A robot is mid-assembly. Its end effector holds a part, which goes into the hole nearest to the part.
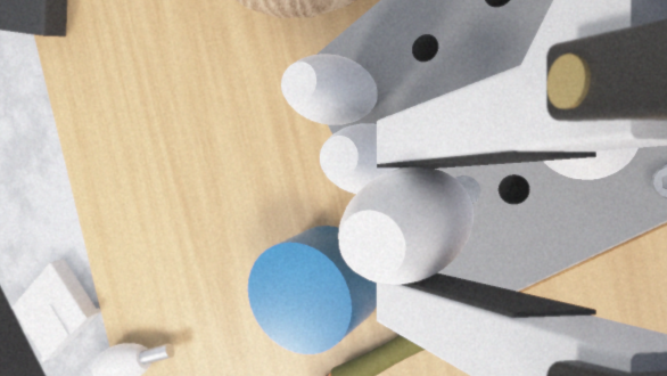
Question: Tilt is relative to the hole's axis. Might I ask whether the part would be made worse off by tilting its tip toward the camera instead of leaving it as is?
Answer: No
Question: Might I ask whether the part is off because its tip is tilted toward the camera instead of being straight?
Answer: No
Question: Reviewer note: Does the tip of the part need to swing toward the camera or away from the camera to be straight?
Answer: The tip needs to swing 4° toward the camera.
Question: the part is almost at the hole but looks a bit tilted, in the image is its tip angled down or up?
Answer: its tip is angled up.
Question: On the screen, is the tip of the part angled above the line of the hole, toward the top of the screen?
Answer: Yes
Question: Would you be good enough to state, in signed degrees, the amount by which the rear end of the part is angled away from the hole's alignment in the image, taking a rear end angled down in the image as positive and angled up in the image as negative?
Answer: +9°
